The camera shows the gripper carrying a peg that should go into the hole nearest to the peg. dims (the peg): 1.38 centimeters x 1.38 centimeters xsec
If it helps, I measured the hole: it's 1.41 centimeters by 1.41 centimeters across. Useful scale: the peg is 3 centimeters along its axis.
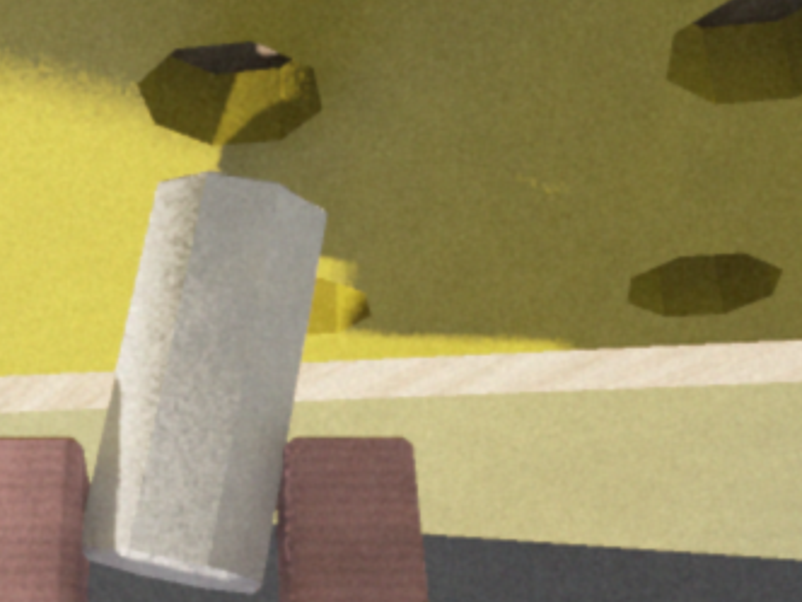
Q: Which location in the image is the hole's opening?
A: [230, 97]

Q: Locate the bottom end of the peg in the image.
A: [242, 206]

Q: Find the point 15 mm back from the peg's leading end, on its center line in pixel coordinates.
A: [207, 381]

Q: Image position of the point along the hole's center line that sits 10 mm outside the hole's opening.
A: [227, 206]

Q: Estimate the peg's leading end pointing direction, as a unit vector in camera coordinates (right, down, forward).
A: [0.20, -0.92, 0.33]

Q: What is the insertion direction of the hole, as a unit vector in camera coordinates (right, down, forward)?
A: [0.04, -0.88, 0.47]

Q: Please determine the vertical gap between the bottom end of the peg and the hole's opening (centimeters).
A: 0.62

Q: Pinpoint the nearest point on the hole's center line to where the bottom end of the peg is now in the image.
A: [228, 164]

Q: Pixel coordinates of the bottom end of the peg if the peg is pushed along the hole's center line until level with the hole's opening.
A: [243, 142]

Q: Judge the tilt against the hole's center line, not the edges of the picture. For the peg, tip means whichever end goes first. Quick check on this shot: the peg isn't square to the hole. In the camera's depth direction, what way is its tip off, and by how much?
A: Toward the camera, 8°

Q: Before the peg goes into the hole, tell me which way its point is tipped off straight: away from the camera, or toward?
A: Toward

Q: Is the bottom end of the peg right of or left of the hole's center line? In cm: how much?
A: 0.12 cm right

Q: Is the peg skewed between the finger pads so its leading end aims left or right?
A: right

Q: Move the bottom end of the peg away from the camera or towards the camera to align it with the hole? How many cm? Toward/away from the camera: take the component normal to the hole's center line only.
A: 0.67 cm towards
